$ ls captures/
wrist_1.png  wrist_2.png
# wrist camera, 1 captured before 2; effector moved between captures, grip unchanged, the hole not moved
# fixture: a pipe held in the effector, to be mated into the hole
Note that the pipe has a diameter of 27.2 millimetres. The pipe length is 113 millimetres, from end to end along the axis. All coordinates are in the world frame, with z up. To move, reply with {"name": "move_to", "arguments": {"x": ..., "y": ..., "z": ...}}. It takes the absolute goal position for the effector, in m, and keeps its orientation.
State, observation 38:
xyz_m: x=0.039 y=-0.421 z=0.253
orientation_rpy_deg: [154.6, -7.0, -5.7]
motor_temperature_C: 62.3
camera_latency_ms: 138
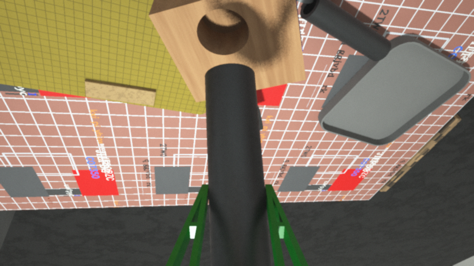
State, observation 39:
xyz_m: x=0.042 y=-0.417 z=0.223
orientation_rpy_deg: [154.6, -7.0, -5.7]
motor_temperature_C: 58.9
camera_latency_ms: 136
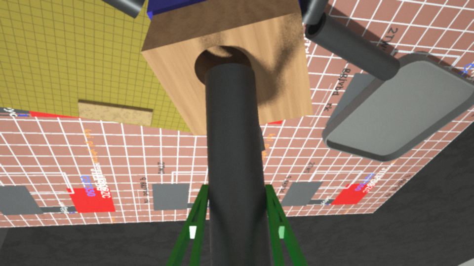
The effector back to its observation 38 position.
{"name": "move_to", "arguments": {"x": 0.039, "y": -0.421, "z": 0.253}}

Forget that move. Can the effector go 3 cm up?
{"name": "move_to", "arguments": {"x": 0.042, "y": -0.417, "z": 0.253}}
